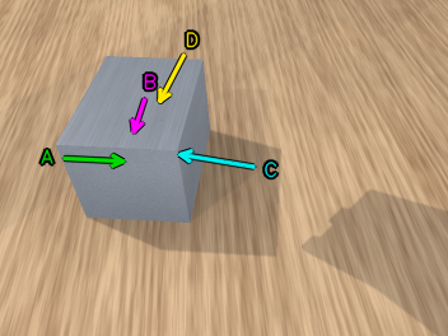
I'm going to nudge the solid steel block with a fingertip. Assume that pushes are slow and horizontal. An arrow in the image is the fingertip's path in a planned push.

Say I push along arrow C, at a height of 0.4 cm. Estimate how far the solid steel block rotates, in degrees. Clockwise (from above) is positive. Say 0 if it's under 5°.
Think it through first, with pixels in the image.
The push goes from [253, 166] to [180, 154].
In the image, it goes mostly left.
The center of mass is at [146, 136]. Projected to the push's height, it's at [153, 164].
The push's line passes above the center of mass.
Pushing left, above the center of mass, turns it counterclockwise.
Answer: -17
